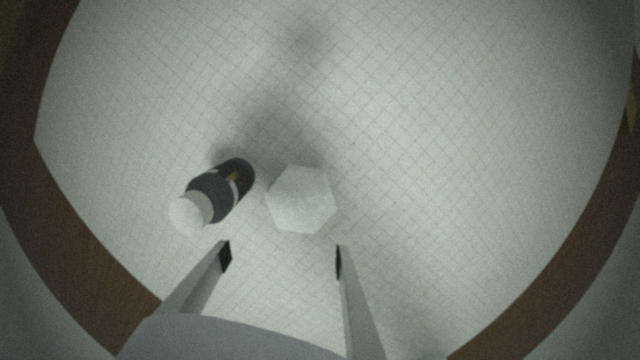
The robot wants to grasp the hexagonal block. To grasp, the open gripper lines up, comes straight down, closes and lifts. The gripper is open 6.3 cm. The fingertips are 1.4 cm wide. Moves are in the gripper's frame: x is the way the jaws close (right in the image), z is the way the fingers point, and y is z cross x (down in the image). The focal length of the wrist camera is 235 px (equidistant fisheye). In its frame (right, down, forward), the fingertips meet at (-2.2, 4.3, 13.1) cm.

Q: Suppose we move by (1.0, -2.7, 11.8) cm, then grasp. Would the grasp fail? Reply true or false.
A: true

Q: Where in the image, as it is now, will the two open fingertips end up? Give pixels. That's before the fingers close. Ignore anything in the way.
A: (278, 165) and (339, 166)

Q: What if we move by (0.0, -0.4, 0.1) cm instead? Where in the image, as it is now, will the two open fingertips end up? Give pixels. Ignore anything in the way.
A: (230, 242) and (336, 246)

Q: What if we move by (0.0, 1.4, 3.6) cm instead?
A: (248, 241) and (332, 244)

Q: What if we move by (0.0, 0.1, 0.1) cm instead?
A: (231, 249) and (335, 254)

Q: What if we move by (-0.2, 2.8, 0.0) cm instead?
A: (235, 284) and (330, 290)

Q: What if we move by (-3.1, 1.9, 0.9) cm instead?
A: (199, 260) and (286, 269)

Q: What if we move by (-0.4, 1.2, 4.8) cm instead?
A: (247, 230) and (325, 233)

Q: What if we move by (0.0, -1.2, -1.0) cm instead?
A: (222, 240) and (338, 245)

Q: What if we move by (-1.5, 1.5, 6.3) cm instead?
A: (241, 225) and (313, 228)
